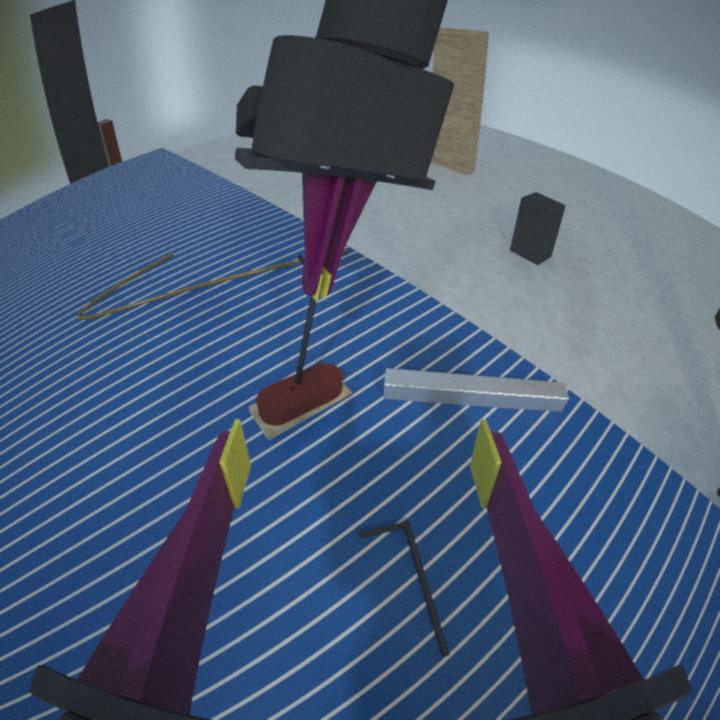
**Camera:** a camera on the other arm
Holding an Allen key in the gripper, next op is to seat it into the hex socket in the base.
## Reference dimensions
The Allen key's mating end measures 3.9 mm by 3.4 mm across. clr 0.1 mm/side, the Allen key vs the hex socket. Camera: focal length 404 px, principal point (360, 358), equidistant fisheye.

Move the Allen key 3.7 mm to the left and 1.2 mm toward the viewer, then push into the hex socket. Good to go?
No. Tilt the Allen key's tail end 11 deg to the left and 5 deg toward the viewer, pivoting on its tip. Roll it 9 deg anticlockwise, as seen from its tail end. Then make that move, and push it straight in.
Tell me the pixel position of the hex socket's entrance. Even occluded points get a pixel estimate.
(291, 388)
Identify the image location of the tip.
(297, 383)
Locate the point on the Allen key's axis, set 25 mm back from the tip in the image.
(303, 352)
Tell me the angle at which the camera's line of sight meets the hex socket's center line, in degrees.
43 deg
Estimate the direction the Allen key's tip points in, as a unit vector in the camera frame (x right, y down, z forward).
[-0.23, 0.79, 0.57]
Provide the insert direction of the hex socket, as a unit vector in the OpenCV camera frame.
[-0.06, 0.74, 0.67]
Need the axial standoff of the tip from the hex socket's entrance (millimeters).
2.7 mm
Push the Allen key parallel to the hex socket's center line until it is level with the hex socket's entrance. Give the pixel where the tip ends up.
(297, 386)
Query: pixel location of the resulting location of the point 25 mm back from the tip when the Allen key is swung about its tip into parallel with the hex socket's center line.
(295, 354)
